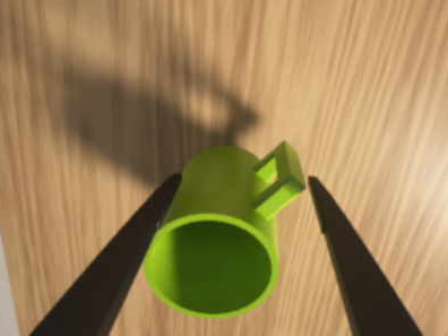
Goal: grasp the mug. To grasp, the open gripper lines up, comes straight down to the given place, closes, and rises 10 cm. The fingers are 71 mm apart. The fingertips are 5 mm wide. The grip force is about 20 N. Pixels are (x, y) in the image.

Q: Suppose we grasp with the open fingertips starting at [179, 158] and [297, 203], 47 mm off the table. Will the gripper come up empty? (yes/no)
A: no
